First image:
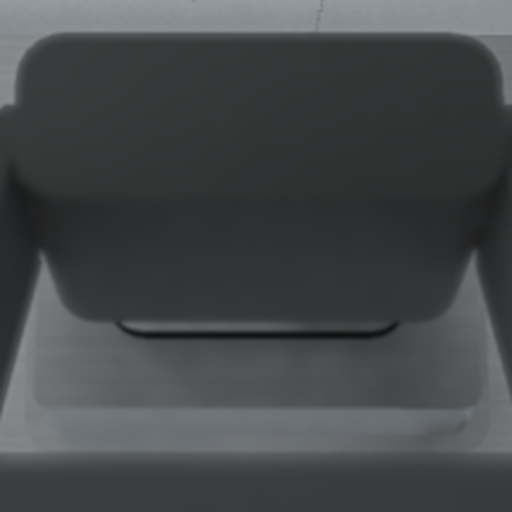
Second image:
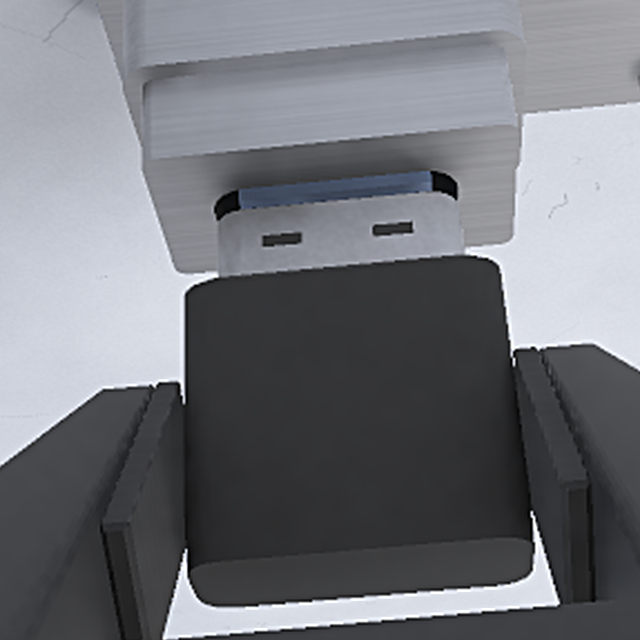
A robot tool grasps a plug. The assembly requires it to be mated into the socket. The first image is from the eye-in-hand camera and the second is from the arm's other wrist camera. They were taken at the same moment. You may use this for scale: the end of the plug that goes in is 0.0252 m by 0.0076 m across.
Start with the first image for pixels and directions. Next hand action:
It's lined up and straight, so push it straight in.

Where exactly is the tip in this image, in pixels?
x=256, y=287

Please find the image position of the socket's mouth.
x=257, y=294

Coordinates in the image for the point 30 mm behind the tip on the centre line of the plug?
x=258, y=166

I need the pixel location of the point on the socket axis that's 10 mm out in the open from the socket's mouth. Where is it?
x=257, y=260

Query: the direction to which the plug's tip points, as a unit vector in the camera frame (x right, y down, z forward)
[0.00, 0.31, 0.95]

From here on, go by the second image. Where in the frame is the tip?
x=338, y=221

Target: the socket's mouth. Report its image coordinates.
x=336, y=204

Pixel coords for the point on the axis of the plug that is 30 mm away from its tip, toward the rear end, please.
x=355, y=478

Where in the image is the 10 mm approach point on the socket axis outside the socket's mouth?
x=342, y=283

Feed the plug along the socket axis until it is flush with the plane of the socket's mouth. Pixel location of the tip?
x=336, y=203

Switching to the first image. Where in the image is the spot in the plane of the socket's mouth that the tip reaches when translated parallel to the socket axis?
x=256, y=295
